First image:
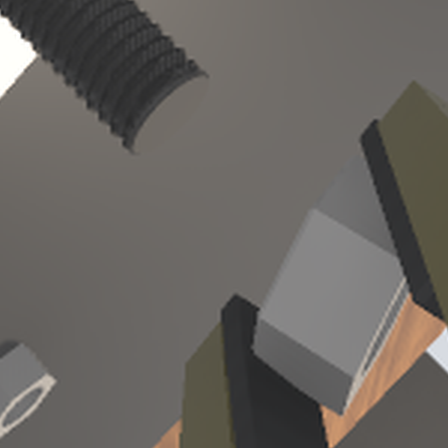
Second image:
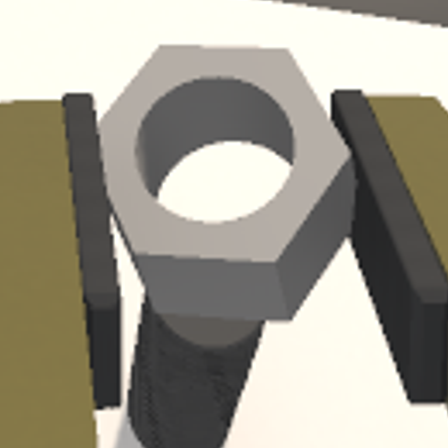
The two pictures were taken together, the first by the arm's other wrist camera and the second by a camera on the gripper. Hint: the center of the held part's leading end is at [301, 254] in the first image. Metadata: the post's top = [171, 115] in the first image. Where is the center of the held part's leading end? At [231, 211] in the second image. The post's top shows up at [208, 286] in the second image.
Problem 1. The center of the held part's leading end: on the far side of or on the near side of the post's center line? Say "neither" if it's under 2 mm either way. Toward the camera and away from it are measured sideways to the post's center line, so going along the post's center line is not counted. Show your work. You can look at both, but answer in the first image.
The first image: leading end at [301, 254], post at [171, 115]
The second image: leading end at [231, 211], post at [208, 286]
Let g be the gap along the axis, d the offset away from the first image's camera, and s the offset to the right in the first image
s ≈ -0.2 mm
In the first image it looks 12.2 mm out along the axis: 0.95 g + 0.3 d = 12.2
In the second image it looks 4.3 mm out along the axis: 0.34 g + 0.94 d + 0.02 s = 4.3
Solving: g = 12.9 mm, d = -0.1 mm
Final answer: neither
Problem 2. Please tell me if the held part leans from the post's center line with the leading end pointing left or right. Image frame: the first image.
Left
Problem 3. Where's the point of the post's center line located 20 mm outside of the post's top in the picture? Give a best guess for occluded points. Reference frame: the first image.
[384, 335]
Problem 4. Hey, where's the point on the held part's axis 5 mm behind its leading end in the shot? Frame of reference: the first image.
[369, 295]
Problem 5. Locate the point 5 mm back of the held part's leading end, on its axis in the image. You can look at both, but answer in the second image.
[218, 164]
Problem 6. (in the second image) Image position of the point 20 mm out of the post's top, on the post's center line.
[241, 155]
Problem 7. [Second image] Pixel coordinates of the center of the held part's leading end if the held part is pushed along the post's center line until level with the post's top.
[211, 290]
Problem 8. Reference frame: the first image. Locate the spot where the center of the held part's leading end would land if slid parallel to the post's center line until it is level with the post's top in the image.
[168, 117]
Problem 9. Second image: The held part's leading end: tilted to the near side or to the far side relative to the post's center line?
Near side
